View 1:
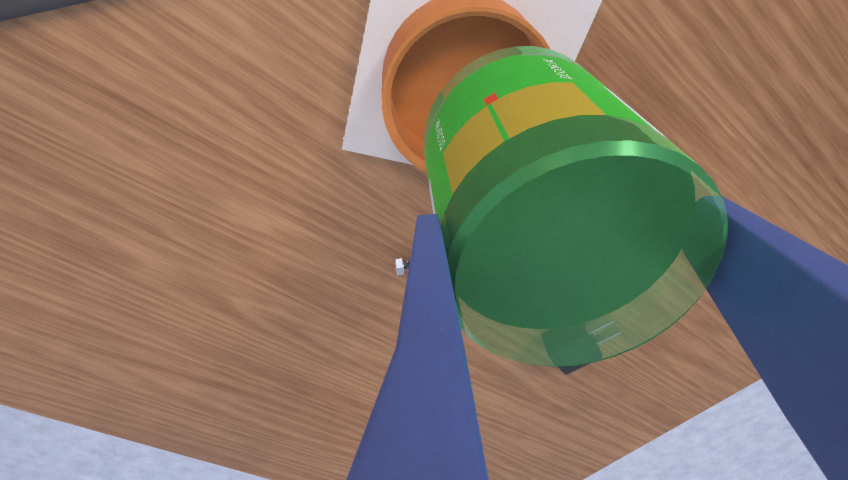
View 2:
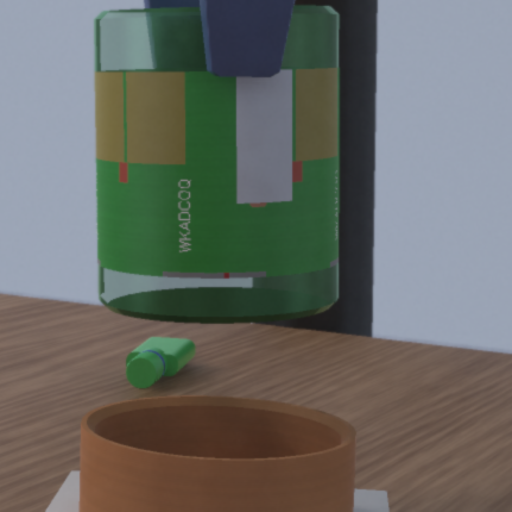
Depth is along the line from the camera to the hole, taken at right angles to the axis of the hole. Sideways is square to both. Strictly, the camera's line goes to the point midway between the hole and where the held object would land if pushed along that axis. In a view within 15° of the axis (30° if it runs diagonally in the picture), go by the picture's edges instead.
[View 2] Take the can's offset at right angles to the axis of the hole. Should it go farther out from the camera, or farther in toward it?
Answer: Farther in toward the camera, 10 mm.
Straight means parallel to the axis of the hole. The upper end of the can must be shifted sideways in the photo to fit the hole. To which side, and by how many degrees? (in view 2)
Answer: Right, 2.1°
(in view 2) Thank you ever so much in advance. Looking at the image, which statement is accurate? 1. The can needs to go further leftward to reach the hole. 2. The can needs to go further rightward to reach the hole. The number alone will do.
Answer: 2
